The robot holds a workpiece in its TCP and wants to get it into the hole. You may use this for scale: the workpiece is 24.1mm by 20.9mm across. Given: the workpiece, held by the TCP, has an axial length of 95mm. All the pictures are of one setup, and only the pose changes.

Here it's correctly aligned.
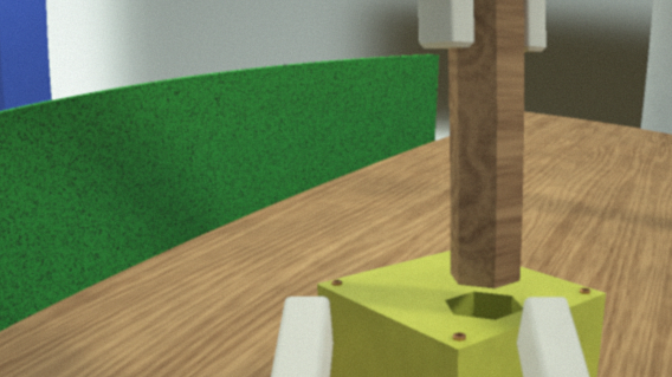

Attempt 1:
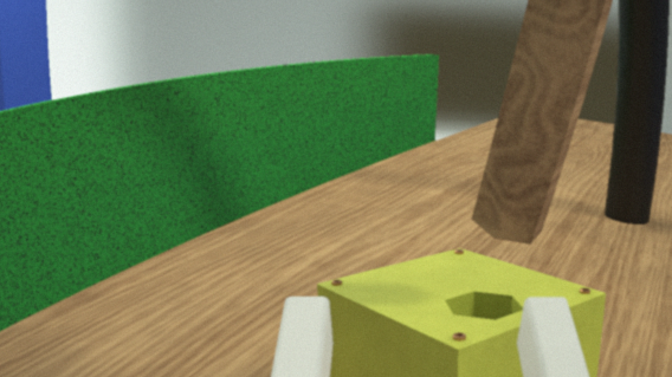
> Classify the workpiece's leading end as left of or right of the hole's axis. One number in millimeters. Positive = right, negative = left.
7.0
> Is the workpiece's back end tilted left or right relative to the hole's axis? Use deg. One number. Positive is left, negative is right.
-14
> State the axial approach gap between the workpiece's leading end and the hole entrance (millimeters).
27.5 mm

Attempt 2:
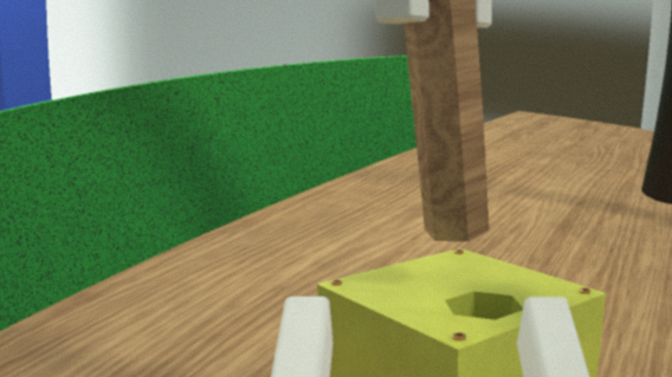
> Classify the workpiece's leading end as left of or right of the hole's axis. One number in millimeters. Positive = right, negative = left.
-10.0
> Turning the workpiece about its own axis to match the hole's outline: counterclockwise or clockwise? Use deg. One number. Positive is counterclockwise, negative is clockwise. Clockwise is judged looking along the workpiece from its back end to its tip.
-7
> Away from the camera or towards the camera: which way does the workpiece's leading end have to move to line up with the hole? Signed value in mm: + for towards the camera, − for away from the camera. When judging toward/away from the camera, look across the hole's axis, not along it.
25.1
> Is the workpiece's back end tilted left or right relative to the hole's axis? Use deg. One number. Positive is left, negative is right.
3
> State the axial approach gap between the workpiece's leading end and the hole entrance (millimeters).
19.6 mm

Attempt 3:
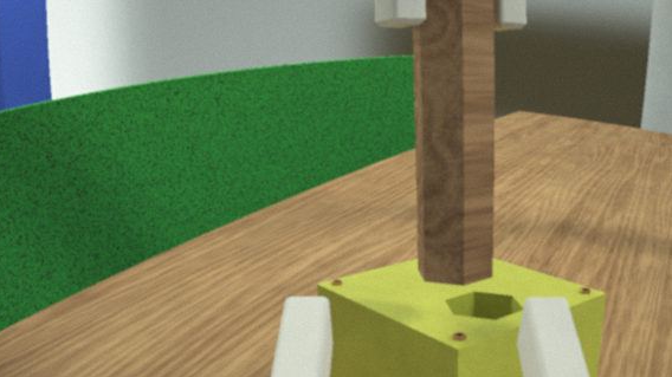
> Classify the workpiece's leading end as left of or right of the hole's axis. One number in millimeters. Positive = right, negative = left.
-9.7
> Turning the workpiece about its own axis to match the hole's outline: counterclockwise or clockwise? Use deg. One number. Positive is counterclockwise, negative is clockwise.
0
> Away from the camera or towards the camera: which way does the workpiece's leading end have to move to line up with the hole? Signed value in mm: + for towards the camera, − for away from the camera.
-14.9
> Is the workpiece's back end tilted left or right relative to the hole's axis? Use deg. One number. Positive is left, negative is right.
0
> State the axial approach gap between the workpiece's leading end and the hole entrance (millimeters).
15.7 mm

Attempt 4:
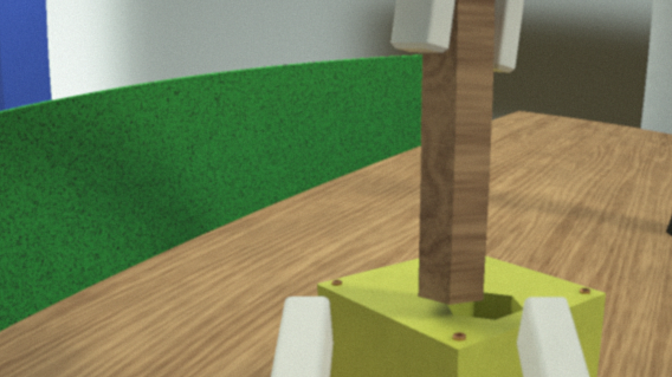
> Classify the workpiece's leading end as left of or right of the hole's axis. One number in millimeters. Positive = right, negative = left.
-10.9
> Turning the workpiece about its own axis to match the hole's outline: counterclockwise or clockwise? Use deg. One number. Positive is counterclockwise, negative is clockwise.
15
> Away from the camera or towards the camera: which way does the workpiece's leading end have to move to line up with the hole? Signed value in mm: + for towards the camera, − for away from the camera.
-4.8
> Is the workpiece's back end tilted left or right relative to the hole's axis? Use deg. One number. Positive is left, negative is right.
-2
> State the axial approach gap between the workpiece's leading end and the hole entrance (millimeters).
6.0 mm

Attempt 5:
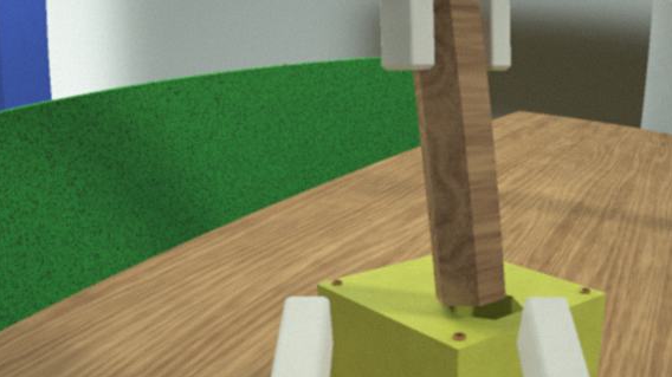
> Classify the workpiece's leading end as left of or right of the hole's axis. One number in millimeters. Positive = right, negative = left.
-4.6
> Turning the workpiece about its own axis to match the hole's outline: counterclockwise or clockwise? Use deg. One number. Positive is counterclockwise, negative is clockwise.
0
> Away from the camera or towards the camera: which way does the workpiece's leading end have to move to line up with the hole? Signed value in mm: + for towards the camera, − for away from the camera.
-4.3
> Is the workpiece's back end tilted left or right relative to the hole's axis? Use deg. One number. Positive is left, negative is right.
5
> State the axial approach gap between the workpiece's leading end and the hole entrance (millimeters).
4.1 mm

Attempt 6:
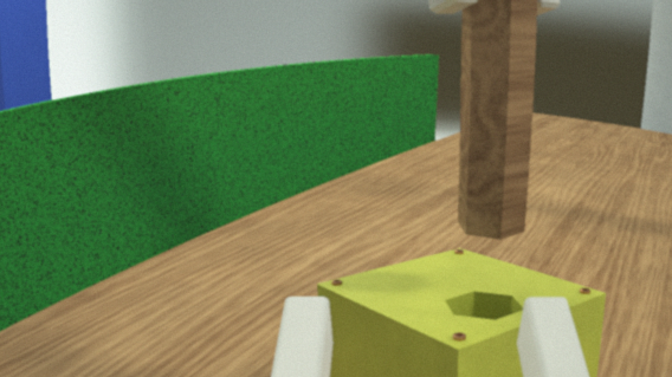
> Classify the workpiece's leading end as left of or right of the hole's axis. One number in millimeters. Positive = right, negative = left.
1.7
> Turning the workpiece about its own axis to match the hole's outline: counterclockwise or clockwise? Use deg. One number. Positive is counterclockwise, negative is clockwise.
0
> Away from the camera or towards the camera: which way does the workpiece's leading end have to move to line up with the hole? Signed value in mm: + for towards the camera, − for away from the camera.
14.9
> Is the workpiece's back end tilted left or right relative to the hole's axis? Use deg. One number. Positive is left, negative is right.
-2
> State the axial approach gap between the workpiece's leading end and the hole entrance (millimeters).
23.5 mm
